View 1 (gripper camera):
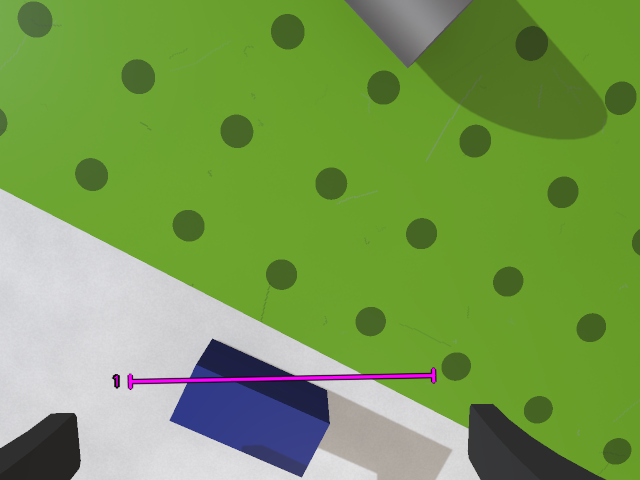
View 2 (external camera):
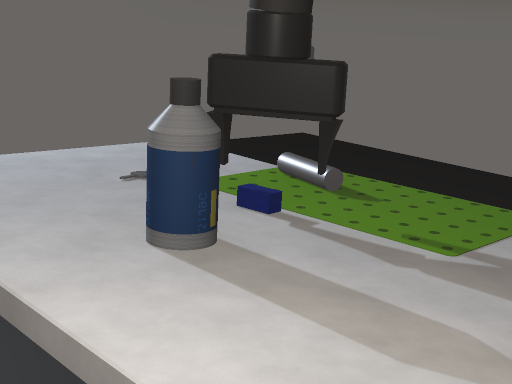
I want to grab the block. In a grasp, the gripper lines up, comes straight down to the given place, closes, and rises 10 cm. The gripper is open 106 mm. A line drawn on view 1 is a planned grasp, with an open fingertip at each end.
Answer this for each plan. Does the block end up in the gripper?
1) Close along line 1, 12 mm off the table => Yes
